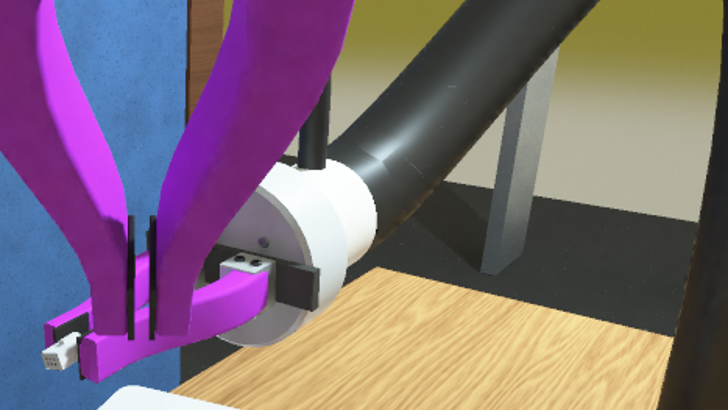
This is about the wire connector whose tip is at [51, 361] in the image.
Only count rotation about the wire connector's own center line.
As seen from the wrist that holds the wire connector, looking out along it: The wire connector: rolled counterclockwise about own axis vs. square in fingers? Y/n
No
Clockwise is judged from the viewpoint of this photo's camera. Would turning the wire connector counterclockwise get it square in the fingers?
No
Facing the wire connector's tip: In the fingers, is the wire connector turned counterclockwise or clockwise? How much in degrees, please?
Counterclockwise, 17°
